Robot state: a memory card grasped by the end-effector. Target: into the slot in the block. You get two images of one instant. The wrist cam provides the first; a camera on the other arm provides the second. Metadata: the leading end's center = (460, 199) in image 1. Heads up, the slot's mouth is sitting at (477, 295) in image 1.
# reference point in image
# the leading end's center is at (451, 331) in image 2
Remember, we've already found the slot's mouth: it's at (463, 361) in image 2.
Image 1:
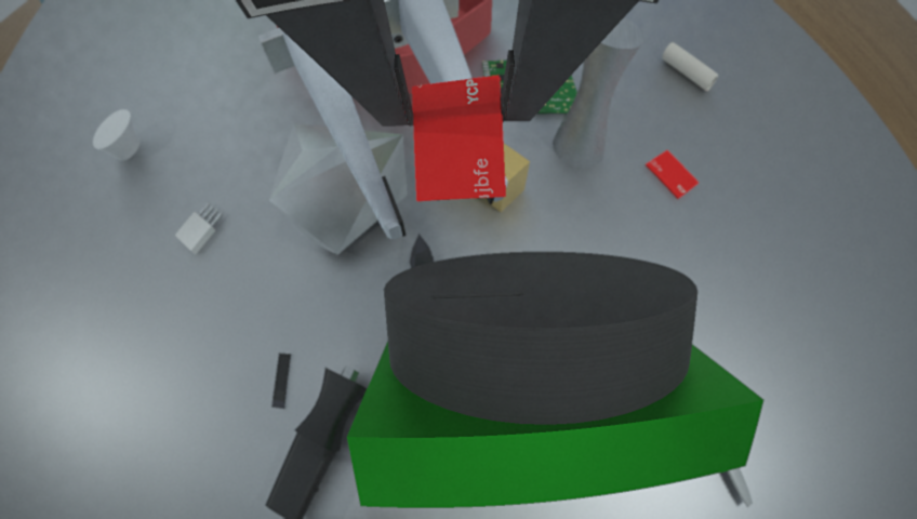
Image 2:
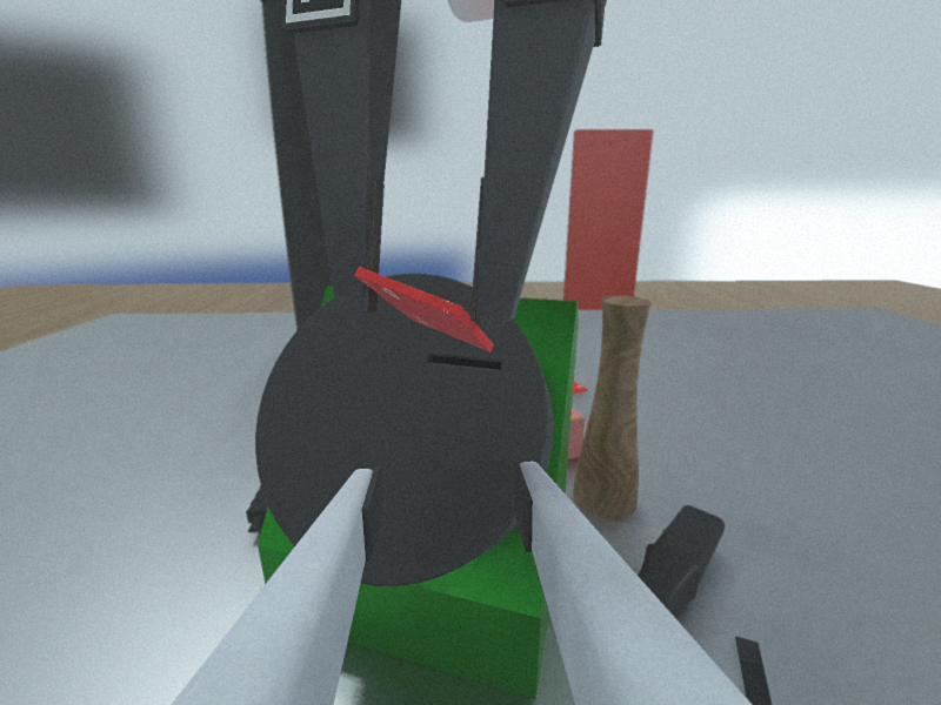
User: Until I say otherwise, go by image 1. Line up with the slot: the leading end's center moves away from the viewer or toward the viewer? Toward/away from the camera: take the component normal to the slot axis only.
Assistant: Away
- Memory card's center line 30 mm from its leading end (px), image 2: (408, 293)
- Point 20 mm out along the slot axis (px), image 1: (474, 222)
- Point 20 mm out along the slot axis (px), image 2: (445, 342)
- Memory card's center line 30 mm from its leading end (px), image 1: (455, 88)
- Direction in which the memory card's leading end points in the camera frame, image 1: [0.05, 0.99, 0.12]
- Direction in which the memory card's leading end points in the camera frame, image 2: [0.25, 0.21, 0.95]
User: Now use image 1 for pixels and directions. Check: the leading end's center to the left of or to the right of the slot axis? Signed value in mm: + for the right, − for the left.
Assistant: -3.6
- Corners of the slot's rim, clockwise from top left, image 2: (428, 354), (501, 361), (500, 369), (427, 361)
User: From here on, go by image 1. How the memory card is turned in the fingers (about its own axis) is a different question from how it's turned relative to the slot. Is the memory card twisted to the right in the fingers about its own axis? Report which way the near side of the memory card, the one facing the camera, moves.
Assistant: No
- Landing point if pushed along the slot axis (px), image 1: (464, 297)
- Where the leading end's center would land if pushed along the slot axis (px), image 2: (475, 359)
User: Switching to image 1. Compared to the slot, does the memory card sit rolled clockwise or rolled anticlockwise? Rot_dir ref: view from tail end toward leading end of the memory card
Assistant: Clockwise
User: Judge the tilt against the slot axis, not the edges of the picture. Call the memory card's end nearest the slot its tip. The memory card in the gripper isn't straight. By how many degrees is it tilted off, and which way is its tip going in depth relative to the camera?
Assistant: 4°, tip toward the camera
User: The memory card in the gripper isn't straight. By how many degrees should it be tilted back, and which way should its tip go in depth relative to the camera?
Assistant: 4°, tip away from the camera
